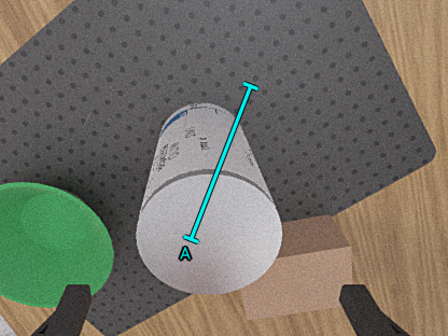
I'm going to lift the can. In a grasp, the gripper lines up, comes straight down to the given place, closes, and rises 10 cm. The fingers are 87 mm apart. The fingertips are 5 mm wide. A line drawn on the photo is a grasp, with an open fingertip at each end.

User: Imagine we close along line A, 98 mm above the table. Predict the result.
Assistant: A finger hits the can on the way in.
